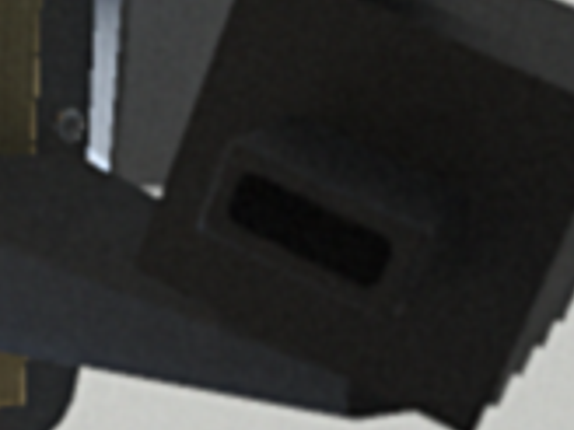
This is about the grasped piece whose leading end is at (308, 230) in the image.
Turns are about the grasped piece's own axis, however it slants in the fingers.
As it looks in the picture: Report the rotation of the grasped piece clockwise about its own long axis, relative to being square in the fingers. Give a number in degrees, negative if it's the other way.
17.9
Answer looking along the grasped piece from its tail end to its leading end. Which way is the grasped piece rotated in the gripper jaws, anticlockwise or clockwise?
anticlockwise
